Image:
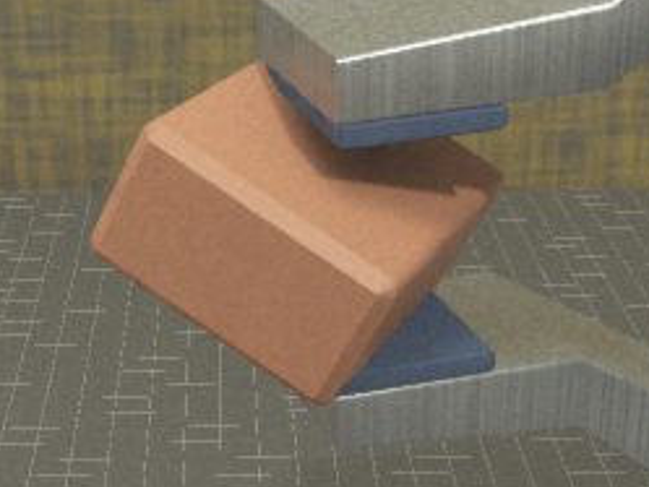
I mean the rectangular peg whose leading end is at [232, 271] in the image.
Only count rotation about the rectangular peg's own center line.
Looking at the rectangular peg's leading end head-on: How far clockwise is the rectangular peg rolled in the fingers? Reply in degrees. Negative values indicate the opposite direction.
28
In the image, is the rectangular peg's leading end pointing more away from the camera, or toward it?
Toward
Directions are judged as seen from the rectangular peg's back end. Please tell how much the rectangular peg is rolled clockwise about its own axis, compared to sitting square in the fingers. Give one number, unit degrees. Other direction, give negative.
-28
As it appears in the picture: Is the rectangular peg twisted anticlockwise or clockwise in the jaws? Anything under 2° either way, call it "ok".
Clockwise
